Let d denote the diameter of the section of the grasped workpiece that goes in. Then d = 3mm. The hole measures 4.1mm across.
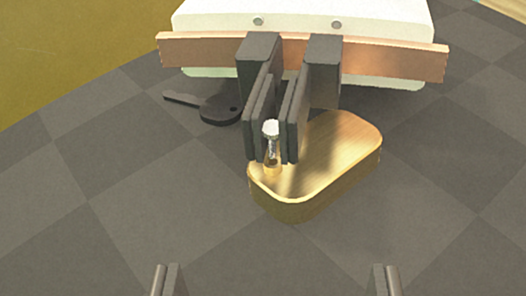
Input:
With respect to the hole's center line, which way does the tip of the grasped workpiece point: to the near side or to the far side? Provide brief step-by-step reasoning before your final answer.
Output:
If it were straight, the grasped workpiece would be seen about 47° from end-on
It's seen about 36° from end-on
Its top leans 47 - 36 = 11° to the near side, so its tip points to the far side
So: far side
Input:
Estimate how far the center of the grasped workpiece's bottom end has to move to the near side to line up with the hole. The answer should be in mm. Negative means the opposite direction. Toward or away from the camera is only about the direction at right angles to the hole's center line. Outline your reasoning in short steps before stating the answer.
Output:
Tip at [272, 155], hole at [272, 161]
Gap along the axis ≈ 2.6 mm
Pushed straight in, it lands at [272, 160]
Its miss has a component of 0.9 px to the far side
Scale that way ≈ 1.84 px/mm
Offset = 0.9 / 1.84 = 0.5 mm
So: 0.5
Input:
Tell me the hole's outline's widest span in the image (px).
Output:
11 px
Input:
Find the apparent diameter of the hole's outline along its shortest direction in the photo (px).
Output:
8 px
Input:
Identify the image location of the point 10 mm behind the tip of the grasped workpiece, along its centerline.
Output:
[272, 138]
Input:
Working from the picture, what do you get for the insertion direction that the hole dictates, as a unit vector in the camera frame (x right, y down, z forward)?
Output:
[0.04, 0.63, 0.77]
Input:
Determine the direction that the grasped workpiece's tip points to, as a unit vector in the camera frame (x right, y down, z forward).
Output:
[-0.03, 0.48, 0.88]
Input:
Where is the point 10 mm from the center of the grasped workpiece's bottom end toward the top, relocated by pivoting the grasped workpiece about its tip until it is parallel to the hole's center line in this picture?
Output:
[270, 134]
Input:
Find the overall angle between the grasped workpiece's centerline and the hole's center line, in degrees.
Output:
11°
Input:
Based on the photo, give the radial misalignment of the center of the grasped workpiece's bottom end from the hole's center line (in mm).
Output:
0.5 mm
